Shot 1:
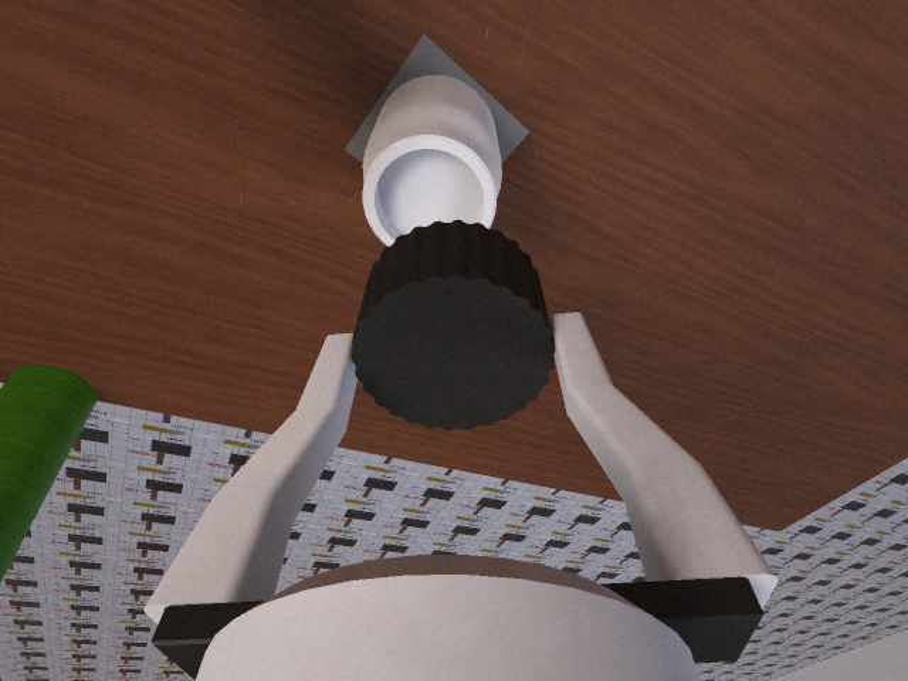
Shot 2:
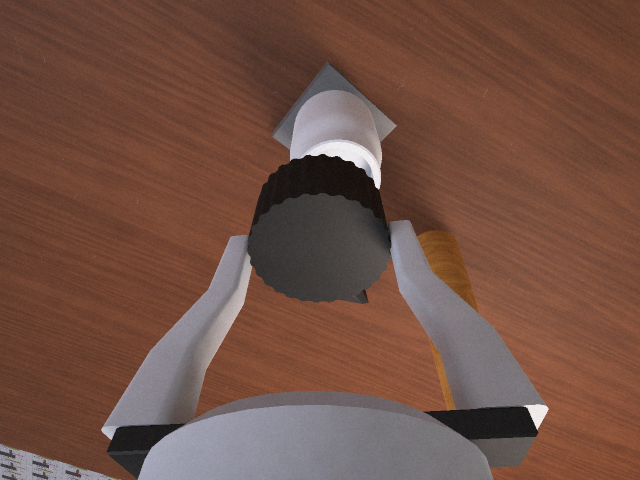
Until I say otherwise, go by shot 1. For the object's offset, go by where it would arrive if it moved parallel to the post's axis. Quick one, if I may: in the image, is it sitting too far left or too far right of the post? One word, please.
right

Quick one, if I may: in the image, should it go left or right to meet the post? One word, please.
left

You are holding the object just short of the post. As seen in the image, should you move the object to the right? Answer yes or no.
No

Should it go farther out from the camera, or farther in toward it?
Farther in toward the camera, 10 mm.
